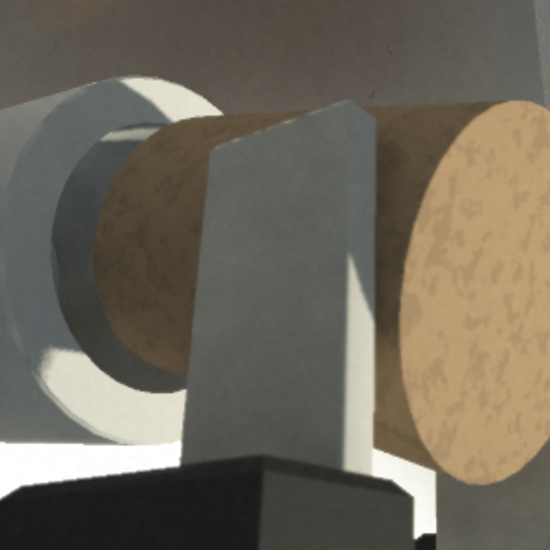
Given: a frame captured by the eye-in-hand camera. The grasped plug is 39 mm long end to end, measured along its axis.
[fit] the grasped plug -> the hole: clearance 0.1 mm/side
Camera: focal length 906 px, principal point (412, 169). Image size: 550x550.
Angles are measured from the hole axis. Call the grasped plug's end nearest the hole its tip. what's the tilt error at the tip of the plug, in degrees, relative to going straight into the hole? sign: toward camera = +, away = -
-5.6°
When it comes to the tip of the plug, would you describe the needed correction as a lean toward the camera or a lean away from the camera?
Toward
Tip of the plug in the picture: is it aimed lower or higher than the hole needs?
higher
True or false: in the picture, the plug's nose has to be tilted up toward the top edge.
False
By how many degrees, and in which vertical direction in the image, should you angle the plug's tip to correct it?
11.0° down
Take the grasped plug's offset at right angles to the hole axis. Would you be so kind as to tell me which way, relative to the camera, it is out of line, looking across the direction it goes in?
Away from the camera
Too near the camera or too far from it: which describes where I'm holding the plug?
Too far from it.
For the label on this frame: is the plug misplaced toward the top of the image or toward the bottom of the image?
Top
